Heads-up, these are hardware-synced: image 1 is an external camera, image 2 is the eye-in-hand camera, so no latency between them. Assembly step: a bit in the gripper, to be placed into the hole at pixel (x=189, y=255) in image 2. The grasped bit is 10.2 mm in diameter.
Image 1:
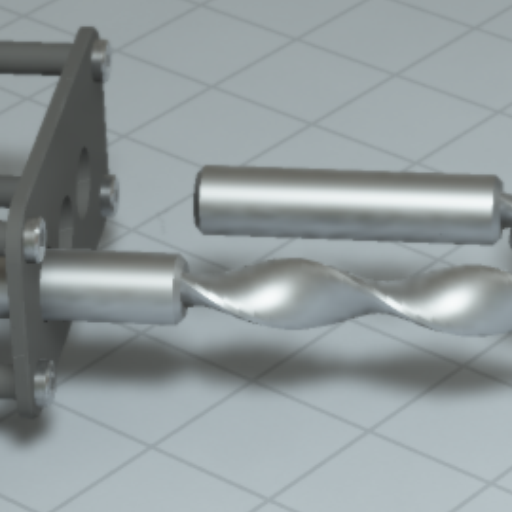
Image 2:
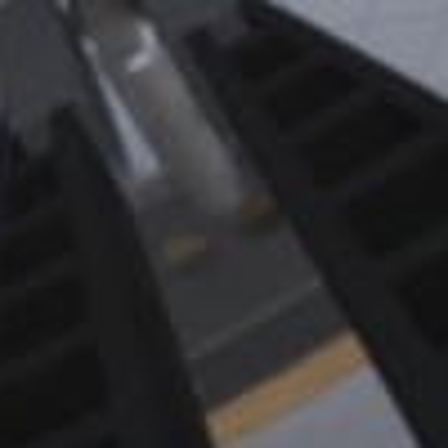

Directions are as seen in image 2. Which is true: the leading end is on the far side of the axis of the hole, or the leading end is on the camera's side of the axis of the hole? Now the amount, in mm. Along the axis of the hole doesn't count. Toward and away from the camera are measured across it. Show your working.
Image 2: leading end at (214, 193), hole at (189, 255)
Image 1: leading end at (197, 199), hole at (83, 183)
Let g be the gap along the axis, d the offset away from image 2's camera, and s the offset to the right in image 2
s ≈ 9.8 mm
In image 2 it looks 6.3 mm out along the axis: 0.54 g + 0.84 d - 0.04 s = 6.3
In image 1 it looks 16.6 mm out along the axis: 0.98 g + 0.1 d - 0.15 s = 16.6
Solving: g = 18.9 mm, d = -4.2 mm
So: 4.2 mm to the camera's side
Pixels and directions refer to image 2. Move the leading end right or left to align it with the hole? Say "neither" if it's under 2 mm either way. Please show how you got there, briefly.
Leading end at (214, 193), hole at (189, 255)
Gap along the axis ≈ 18.8 mm
Pushed straight in, it lands at (243, 242)
Its miss has a component of 52.4 px right
Scale that way ≈ 5.37 px/mm
Offset = 52.4 / 5.37 = 9.8 mm
So: Left
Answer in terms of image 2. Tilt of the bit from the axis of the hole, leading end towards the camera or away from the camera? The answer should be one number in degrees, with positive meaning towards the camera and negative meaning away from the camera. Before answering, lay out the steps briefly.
Leading end at (214, 193)
50 mm back along its center line: (108, 17)
If it were straight, that would be at (108, 17)
The difference has a component of 0.0 px away from the camera
At about 5.07 px/mm, that's 0.0 / 5.07 = 0.0 mm
Its rear end leans asin(0.0 / 50) = 0° that way
So: 0
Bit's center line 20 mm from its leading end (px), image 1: (334, 204)
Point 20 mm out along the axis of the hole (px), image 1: (216, 188)
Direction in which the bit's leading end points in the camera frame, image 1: [-1.00, -0.03, 0.09]
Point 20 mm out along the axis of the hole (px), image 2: (154, 204)
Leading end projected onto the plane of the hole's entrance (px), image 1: (69, 194)
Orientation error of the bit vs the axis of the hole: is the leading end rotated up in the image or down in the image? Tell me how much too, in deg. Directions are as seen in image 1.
0°
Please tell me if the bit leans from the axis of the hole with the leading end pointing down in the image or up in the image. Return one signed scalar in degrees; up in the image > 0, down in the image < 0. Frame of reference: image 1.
0
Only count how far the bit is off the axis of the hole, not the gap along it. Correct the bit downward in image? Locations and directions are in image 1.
No
